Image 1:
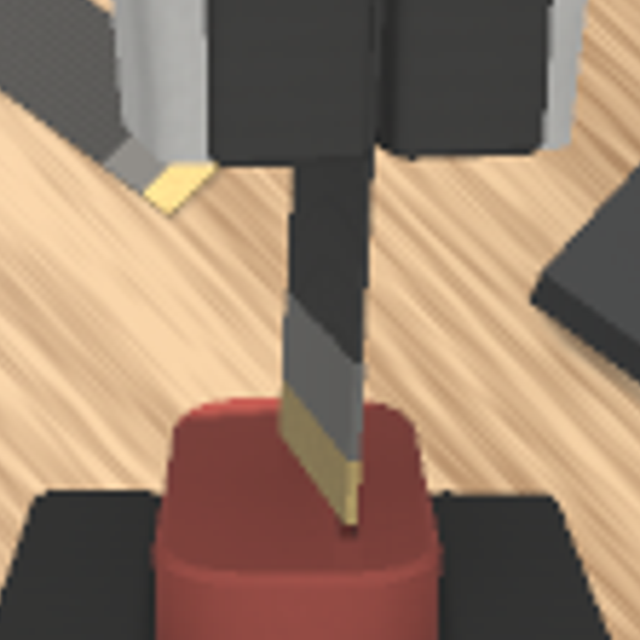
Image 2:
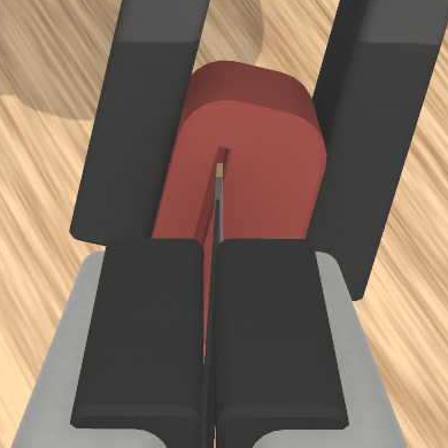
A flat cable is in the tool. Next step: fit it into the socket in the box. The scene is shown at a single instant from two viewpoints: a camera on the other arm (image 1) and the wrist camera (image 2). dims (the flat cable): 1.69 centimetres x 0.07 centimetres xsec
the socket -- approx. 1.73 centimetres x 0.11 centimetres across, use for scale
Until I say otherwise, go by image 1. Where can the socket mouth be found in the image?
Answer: (345, 485)
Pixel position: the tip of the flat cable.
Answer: (315, 476)
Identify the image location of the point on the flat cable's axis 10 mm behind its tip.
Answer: (322, 324)
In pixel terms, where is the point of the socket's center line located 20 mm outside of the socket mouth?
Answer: (350, 168)
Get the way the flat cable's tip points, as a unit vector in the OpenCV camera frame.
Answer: [-0.03, 0.93, 0.37]
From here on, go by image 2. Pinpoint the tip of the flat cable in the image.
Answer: (219, 233)
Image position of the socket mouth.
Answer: (206, 220)
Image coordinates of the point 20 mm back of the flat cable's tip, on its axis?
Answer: (214, 324)
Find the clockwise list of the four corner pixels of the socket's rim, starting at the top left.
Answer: (219, 148), (229, 151), (192, 289), (183, 286)
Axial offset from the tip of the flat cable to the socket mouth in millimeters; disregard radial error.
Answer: 0.2 mm
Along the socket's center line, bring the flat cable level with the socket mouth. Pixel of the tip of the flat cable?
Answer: (219, 232)
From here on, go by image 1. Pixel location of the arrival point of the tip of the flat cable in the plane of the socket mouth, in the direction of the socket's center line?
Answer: (315, 479)
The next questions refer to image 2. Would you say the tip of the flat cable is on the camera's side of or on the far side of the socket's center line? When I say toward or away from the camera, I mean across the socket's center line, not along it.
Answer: Far side
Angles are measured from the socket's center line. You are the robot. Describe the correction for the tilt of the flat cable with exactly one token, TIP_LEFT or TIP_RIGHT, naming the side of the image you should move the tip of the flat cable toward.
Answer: TIP_LEFT
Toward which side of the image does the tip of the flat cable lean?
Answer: Right
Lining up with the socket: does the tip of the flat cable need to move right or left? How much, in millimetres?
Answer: 1.5 mm left
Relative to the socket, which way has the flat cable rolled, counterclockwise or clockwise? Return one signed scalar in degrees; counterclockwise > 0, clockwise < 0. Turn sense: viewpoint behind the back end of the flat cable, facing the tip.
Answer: 14
